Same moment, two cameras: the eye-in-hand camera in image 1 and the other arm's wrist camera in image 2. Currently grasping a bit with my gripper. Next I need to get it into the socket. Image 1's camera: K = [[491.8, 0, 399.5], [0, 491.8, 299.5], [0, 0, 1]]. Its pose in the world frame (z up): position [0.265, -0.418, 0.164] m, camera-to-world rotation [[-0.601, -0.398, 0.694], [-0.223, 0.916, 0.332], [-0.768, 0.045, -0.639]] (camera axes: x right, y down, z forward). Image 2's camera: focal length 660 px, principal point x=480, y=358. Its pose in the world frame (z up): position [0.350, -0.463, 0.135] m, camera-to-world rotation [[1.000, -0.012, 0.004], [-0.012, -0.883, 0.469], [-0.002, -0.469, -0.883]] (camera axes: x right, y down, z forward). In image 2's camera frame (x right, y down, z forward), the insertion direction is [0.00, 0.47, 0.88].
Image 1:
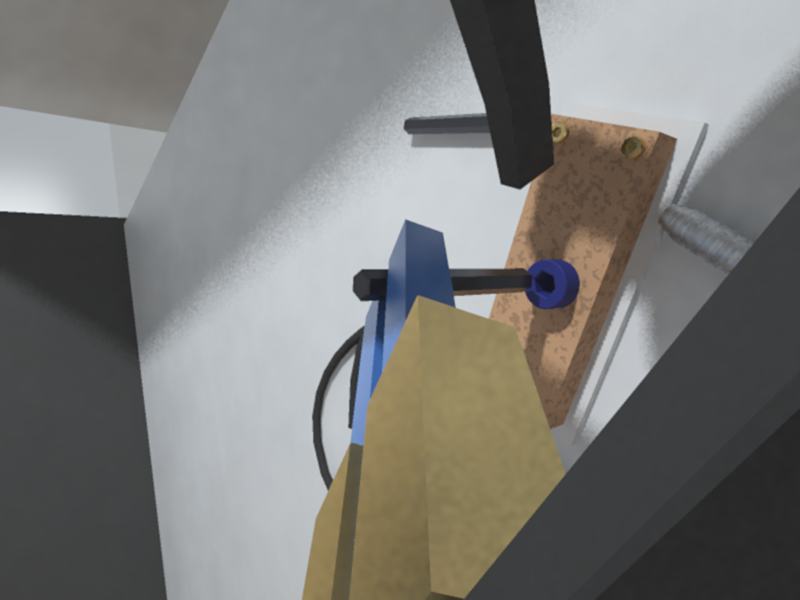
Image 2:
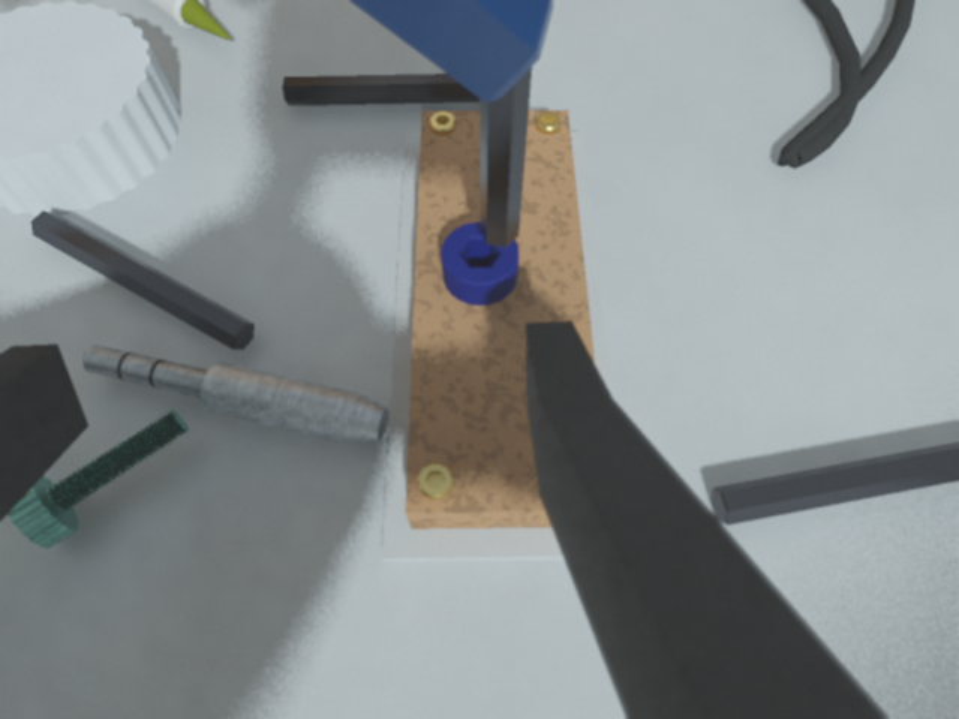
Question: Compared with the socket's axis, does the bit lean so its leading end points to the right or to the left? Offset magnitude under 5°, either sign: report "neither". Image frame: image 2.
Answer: neither
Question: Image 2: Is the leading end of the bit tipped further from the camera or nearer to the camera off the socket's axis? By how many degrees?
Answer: 0°
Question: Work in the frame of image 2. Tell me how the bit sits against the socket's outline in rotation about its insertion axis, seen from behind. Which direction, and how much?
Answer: Clockwise, 13 degrees
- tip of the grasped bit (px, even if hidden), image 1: x=524, y=280
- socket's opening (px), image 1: x=543, y=284
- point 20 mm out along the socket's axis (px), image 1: x=505, y=286
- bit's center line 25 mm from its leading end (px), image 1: x=472, y=281
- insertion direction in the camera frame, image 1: [0.77, -0.05, 0.64]
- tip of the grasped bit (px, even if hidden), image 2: x=499, y=233
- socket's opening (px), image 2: x=480, y=251
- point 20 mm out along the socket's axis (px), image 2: x=479, y=184
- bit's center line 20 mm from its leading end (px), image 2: x=502, y=160
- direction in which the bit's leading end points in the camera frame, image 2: [0.00, 0.47, 0.88]
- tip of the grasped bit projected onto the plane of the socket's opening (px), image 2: x=498, y=251
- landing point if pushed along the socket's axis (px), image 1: x=534, y=279
